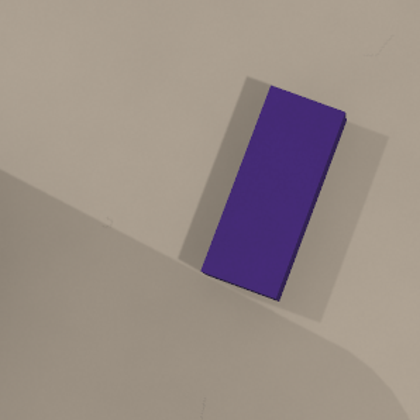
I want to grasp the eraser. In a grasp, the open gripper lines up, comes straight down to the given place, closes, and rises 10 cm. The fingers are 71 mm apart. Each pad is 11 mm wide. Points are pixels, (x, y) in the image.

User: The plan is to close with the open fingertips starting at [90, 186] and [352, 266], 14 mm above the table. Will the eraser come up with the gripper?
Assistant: No
